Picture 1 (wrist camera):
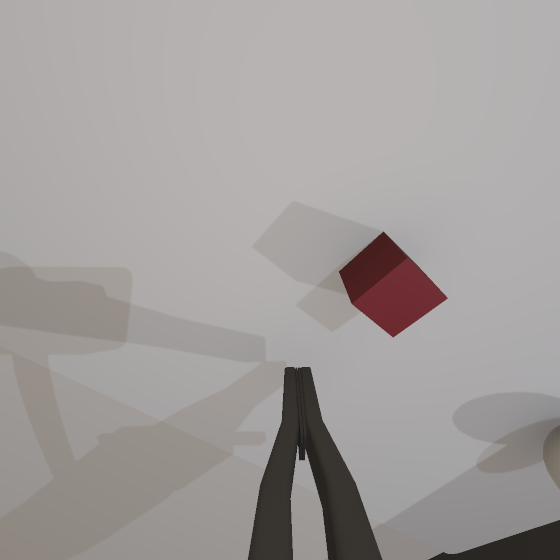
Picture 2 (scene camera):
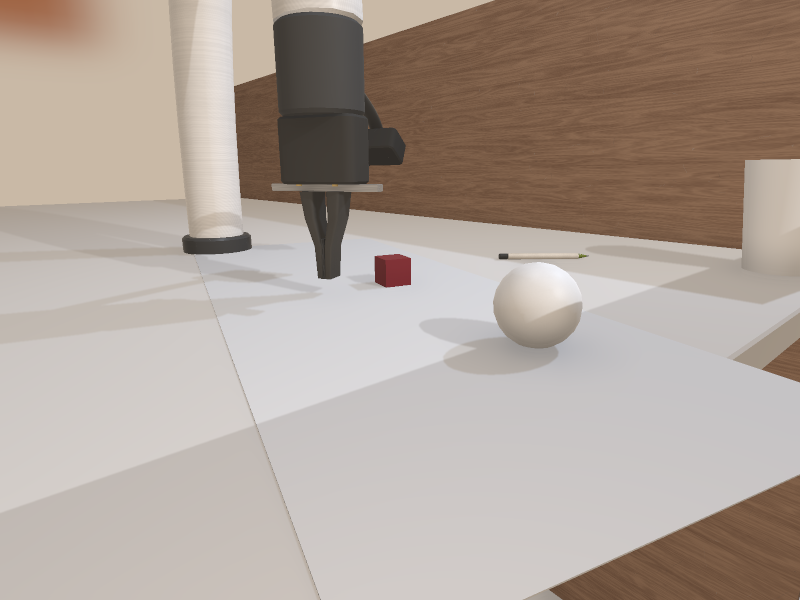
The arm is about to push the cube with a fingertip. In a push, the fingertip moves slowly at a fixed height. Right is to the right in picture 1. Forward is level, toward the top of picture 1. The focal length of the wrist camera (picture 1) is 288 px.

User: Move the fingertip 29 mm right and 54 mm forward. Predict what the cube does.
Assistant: It slides, and turns clockwise by about 30° (seen from above).
